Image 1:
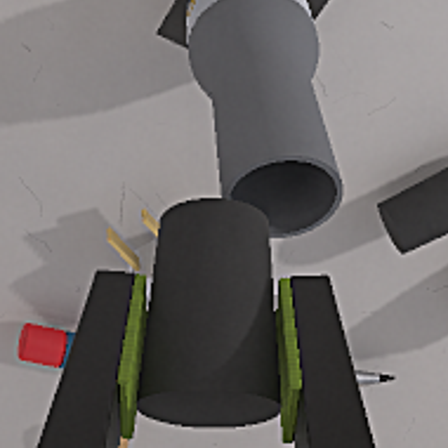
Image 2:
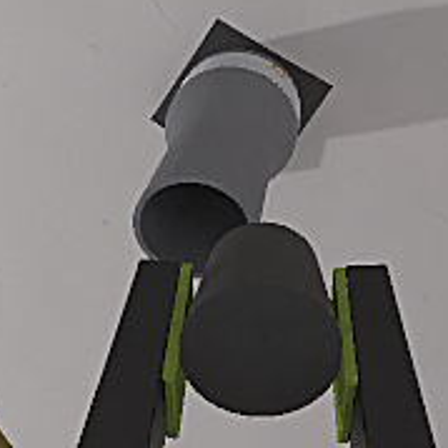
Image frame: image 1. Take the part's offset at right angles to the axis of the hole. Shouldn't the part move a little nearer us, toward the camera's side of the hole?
No

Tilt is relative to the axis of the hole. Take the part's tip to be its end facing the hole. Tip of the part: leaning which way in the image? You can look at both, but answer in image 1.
Right

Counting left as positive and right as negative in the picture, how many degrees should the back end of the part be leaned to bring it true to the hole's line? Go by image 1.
-6°

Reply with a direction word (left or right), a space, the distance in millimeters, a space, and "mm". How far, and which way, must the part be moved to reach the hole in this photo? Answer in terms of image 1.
right 13.7 mm

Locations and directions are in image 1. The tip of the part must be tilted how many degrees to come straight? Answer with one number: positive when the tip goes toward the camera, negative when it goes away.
-12°

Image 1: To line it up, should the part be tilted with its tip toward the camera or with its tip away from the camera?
Tilt it 12° with its tip away from the camera.
